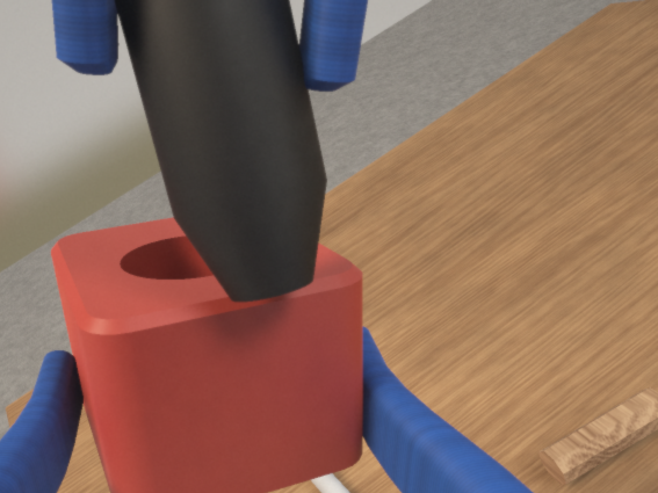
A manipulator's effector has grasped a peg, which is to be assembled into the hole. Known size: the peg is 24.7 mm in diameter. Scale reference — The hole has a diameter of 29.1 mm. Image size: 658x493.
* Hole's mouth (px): x=190, y=254
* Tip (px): x=272, y=289
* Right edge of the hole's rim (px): x=260, y=248
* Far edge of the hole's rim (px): x=191, y=235
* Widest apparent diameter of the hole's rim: 142 px
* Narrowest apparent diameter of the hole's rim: 43 px
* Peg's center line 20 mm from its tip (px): x=242, y=165
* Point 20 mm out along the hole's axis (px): x=179, y=155
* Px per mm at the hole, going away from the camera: 1.5
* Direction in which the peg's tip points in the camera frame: [0.24, 0.94, 0.26]
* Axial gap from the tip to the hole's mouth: 3 mm
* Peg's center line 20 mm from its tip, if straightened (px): x=264, y=164
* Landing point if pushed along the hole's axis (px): x=273, y=306
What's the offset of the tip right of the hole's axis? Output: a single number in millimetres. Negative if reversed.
+14
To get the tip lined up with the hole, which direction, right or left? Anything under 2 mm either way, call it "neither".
Left
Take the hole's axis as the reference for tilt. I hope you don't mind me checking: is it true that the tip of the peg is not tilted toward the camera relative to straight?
No
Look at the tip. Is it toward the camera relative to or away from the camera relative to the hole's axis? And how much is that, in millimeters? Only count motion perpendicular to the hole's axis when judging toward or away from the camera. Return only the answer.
Toward, 31 mm
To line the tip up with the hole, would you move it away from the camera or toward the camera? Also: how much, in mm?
Away, 31 mm
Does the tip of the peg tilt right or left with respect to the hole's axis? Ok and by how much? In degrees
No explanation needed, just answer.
Right, 9.1 deg
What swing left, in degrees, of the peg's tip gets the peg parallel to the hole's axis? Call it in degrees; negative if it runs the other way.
+9.1
